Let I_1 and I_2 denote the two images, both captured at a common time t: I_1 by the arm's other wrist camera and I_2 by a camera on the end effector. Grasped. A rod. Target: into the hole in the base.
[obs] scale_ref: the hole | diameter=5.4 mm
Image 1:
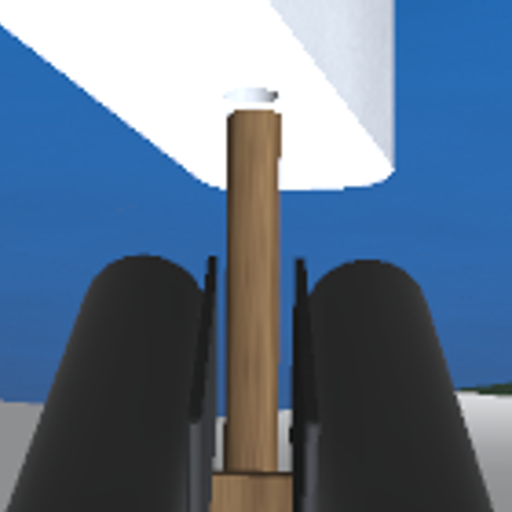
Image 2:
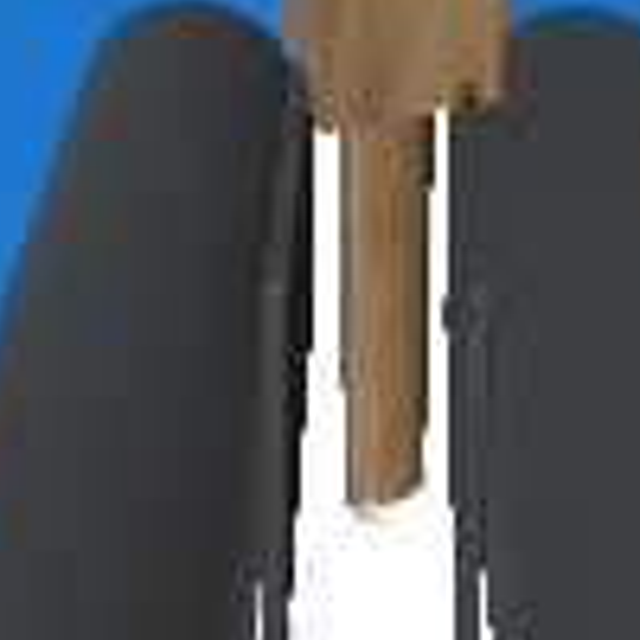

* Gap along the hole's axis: 1.7 mm
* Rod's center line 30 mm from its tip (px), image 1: (251, 434)
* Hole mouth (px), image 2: (388, 492)
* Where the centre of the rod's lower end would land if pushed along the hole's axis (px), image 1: (254, 97)
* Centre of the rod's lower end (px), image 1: (254, 115)
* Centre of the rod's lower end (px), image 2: (383, 470)
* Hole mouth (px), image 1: (251, 95)
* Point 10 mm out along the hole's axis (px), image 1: (249, 200)
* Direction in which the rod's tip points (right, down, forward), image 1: [0.01, -1.00, 0.08]

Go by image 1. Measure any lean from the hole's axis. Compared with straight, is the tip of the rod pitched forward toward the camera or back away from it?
The tip is pitched forward toward the camera.

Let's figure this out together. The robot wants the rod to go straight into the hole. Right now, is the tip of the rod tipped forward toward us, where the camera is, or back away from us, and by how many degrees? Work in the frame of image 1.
Forward toward us, 3 degrees.
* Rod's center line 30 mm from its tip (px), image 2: (386, 111)
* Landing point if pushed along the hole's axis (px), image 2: (383, 486)

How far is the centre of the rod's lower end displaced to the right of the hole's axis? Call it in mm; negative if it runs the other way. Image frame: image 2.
-0.3

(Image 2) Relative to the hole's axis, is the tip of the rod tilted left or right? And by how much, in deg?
0 degrees
